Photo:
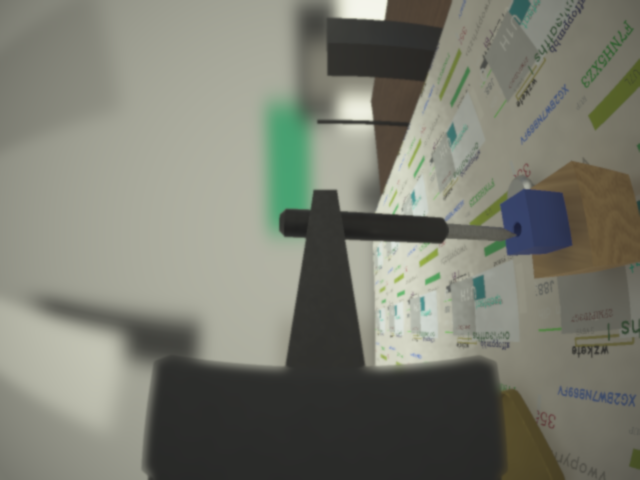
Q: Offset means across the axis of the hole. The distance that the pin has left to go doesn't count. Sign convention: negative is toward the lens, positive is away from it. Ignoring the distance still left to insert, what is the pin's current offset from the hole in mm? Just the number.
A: -11

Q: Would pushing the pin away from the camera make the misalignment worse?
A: No

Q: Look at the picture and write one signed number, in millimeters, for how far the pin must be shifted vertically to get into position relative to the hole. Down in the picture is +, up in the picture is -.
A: -3 mm

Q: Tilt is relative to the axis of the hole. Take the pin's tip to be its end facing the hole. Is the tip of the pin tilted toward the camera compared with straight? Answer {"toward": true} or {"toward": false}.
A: {"toward": false}

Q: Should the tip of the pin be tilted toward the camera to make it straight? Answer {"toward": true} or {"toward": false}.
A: {"toward": true}

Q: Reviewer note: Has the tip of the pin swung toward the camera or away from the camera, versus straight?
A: The tip has swung 4° away from the camera.

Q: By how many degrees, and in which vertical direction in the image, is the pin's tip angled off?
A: 3° down

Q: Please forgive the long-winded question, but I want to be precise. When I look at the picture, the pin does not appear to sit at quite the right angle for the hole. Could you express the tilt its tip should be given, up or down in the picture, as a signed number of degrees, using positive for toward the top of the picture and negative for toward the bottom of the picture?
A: +3°

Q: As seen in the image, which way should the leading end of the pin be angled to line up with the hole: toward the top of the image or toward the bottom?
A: top
